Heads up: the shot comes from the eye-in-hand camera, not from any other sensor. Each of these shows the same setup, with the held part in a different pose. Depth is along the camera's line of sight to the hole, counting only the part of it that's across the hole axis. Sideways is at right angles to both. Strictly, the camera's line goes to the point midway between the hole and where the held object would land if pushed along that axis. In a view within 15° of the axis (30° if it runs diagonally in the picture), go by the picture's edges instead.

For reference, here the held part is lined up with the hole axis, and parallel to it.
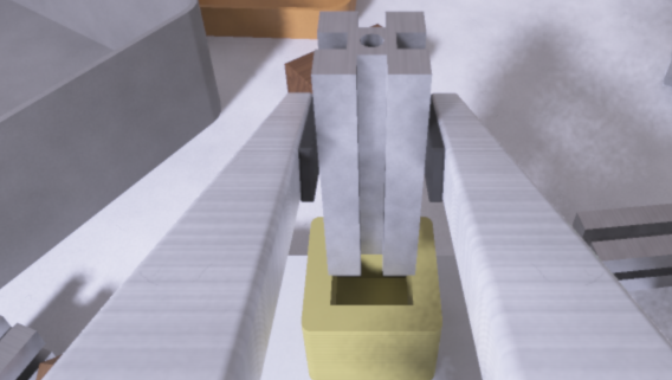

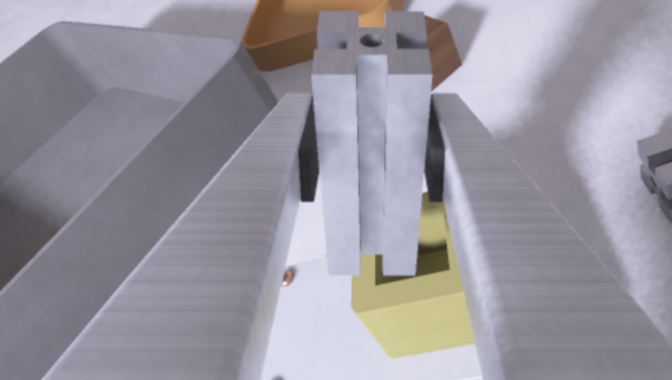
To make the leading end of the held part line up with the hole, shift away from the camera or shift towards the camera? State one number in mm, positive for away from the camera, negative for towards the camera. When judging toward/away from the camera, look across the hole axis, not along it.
6.1
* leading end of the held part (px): [371, 238]
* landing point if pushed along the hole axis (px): [395, 276]
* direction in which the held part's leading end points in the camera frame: [0.00, 0.77, 0.64]

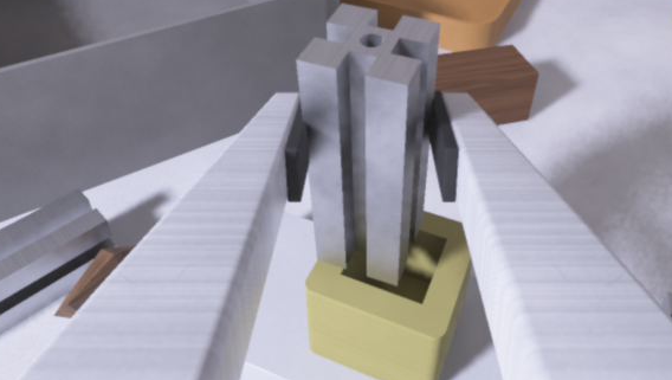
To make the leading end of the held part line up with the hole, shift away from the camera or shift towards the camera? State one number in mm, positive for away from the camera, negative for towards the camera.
-2.2
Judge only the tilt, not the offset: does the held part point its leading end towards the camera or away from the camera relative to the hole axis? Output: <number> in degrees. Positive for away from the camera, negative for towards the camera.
4
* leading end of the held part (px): [371, 238]
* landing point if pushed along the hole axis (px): [371, 247]
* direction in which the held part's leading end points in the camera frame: [0.00, 0.77, 0.64]

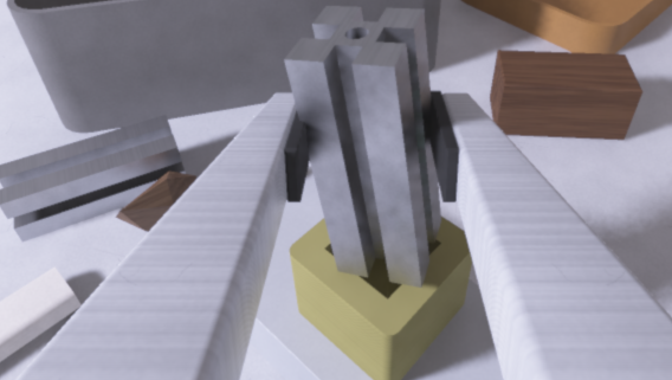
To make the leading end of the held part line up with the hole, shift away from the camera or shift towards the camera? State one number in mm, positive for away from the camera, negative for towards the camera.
1.7
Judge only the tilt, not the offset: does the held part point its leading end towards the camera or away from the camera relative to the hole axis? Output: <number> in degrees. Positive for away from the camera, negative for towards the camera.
-4
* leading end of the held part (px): [391, 245]
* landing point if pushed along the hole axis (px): [391, 251]
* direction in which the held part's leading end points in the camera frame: [0.13, 0.81, 0.58]

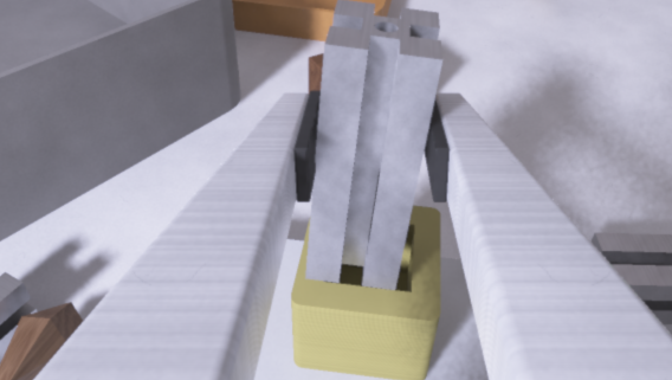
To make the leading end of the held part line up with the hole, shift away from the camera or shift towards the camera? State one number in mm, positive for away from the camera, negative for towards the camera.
3.3
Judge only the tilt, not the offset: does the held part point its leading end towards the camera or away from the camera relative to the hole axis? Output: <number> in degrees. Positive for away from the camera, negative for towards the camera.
-4
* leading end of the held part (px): [354, 250]
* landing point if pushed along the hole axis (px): [353, 261]
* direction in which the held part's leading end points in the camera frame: [-0.12, 0.84, 0.53]

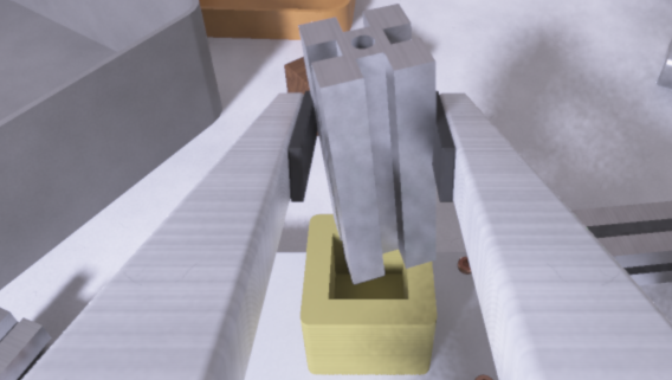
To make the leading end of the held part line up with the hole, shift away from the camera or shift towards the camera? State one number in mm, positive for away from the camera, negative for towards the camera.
2.9
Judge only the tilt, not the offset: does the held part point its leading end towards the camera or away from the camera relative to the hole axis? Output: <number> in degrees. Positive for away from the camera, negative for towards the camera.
1
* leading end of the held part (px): [382, 237]
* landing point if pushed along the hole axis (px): [382, 274]
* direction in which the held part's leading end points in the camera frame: [0.07, 0.76, 0.65]

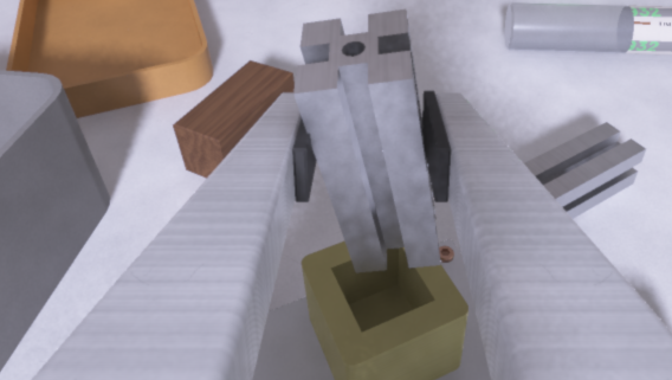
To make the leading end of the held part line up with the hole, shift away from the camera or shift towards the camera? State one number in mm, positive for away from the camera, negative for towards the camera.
-3.2
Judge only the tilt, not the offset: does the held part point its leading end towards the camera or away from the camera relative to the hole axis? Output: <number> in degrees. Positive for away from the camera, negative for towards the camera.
6
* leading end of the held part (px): [396, 232]
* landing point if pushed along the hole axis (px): [395, 273]
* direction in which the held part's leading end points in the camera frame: [0.16, 0.72, 0.68]

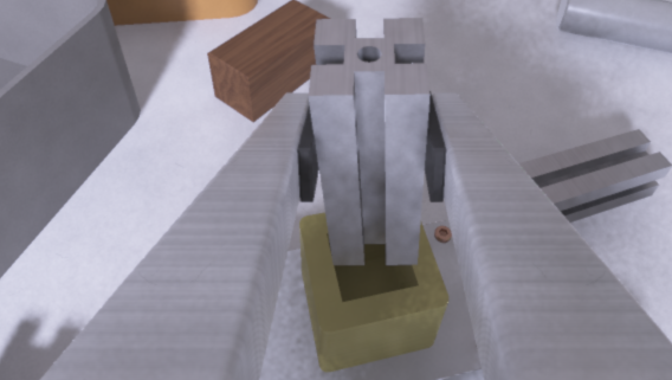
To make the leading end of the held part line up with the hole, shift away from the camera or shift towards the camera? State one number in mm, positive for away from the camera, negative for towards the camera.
0.0
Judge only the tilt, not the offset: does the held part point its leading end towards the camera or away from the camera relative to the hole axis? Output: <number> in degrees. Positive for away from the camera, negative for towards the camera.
2
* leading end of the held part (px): [375, 227]
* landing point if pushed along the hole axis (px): [371, 258]
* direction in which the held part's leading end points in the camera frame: [0.02, 0.69, 0.72]
